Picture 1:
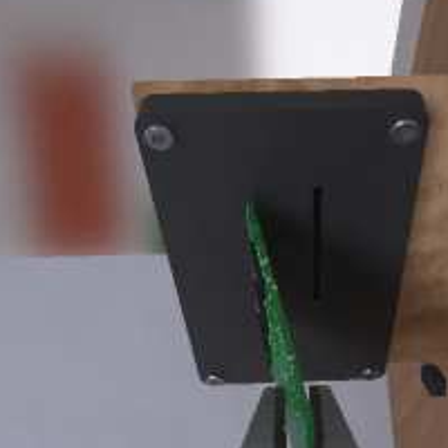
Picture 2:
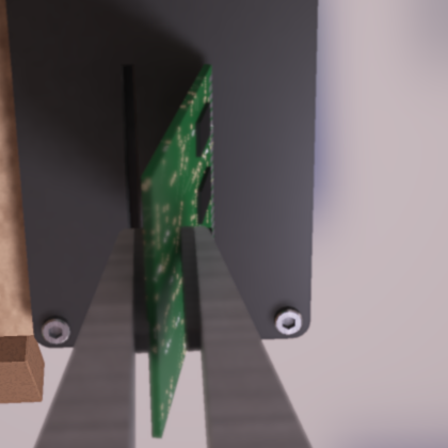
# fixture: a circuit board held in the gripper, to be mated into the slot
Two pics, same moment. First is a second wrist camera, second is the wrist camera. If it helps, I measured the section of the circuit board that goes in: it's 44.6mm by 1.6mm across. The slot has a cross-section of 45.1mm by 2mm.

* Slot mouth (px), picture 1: [317, 251]
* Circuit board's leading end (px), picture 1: [254, 259]
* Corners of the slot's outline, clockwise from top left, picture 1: [314, 189], [322, 188], [320, 301], [313, 302]
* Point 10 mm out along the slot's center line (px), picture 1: [319, 279]
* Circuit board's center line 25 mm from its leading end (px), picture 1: [273, 332]
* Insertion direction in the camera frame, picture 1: [-0.04, -0.78, 0.63]
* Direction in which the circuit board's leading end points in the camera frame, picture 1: [-0.25, -0.75, 0.62]
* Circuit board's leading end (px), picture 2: [209, 162]
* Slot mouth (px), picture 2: [131, 165]
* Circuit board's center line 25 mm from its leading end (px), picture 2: [191, 210]
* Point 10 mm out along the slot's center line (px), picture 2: [130, 182]
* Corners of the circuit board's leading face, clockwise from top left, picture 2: [204, 65], [211, 65], [214, 252], [207, 252]
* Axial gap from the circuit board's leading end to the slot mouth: 1.8 mm
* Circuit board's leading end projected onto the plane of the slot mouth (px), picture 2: [209, 159]
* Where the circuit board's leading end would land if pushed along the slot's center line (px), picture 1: [254, 255]

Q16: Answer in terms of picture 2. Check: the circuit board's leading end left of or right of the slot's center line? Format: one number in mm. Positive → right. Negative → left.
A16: 17.2

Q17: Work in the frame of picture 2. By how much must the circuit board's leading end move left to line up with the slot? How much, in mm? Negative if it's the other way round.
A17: 17.2

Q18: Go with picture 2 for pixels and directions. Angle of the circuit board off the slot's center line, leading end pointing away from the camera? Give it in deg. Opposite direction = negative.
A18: 0

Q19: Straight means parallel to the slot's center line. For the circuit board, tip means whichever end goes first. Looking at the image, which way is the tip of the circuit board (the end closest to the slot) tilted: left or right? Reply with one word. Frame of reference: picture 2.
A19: right

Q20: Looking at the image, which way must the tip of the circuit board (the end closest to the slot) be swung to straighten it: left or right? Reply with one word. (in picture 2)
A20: left

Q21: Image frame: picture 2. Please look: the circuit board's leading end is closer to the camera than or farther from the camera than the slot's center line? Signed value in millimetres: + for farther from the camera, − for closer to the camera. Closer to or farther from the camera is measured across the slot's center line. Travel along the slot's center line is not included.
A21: -0.3

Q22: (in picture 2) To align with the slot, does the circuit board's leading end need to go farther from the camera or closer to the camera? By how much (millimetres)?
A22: 0.3 mm farther

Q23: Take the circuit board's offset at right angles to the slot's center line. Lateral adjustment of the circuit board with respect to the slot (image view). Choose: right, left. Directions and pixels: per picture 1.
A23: Right
